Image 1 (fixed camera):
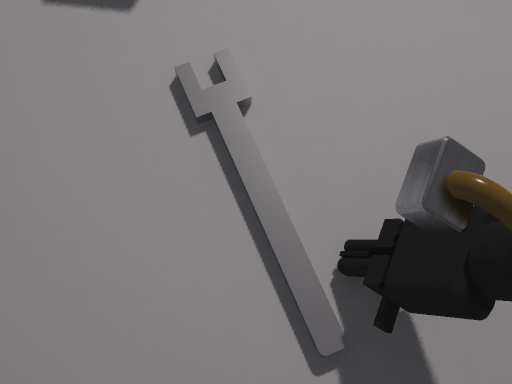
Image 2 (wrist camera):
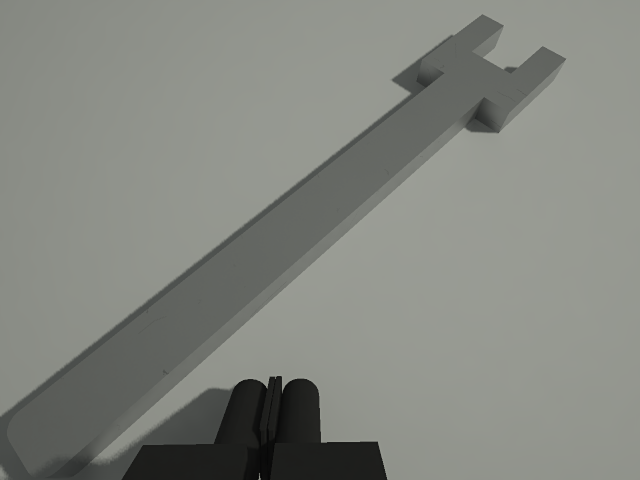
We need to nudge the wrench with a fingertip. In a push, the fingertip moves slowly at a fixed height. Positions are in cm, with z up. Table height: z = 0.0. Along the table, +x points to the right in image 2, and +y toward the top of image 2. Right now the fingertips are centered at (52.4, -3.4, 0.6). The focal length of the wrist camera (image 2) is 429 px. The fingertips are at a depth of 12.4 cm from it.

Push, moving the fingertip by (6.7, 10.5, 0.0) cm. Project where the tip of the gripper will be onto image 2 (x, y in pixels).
(452, 131)

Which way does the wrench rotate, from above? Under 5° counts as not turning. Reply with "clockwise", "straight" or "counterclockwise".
straight
